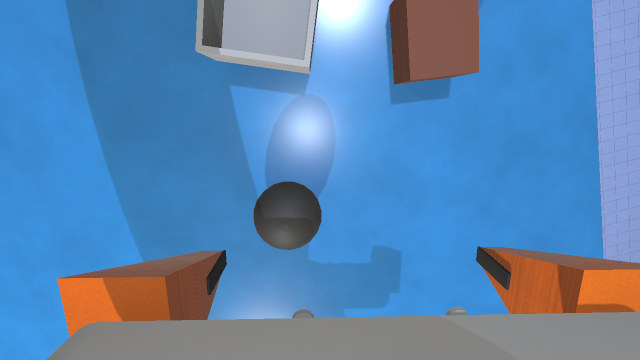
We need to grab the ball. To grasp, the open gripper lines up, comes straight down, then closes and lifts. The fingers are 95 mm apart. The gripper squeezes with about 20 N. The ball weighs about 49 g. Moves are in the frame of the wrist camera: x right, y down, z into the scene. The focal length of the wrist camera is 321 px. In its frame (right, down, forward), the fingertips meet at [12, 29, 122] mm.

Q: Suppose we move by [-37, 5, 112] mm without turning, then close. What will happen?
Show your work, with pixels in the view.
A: Open fingertips: [221, 227] and [351, 225]
Their height above the table: 50 mm
Way in: clear.
The fingers overlap it by 4 mm from their tips.
They meet a corner or a slope.
That's too steep for friction to hold.
Answer: It slips out of the fingers as they lift.

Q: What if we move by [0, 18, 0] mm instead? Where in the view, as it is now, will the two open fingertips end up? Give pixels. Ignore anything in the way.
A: [226, 306] and [476, 301]

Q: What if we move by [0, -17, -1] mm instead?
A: [225, 211] and [477, 208]

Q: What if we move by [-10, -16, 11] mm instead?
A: [210, 212] and [439, 209]
